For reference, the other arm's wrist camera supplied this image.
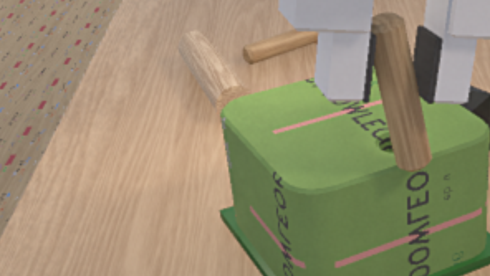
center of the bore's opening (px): (398, 141)
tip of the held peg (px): (414, 164)
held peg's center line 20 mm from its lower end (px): (402, 107)
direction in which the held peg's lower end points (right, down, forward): [0.21, 0.81, 0.54]
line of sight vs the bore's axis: 61°
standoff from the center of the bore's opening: 0.8 mm
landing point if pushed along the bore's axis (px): (415, 166)
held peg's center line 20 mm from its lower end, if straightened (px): (413, 104)
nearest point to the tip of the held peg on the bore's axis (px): (398, 139)

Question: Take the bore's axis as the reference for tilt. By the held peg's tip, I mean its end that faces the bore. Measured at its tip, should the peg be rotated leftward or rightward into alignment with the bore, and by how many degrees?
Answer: Leftward, 9°

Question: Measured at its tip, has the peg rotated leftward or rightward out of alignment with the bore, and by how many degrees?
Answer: Rightward, 9°

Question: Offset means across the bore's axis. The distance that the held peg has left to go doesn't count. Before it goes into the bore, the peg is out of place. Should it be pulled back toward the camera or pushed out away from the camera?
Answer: Pushed out

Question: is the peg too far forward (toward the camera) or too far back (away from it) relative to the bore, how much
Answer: too far forward, 15.6 mm
